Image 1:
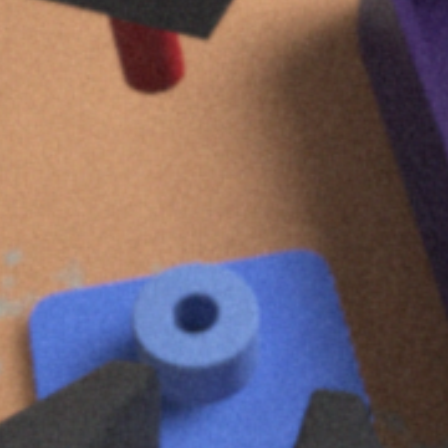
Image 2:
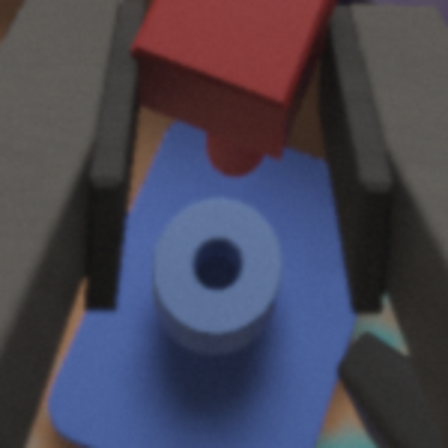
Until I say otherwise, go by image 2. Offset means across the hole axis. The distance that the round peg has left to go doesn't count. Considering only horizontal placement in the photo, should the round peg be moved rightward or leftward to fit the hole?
It should be moved leftward.
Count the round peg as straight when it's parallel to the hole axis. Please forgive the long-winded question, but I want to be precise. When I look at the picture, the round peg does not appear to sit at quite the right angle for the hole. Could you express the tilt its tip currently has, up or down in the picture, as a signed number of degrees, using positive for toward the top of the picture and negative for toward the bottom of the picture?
+2°
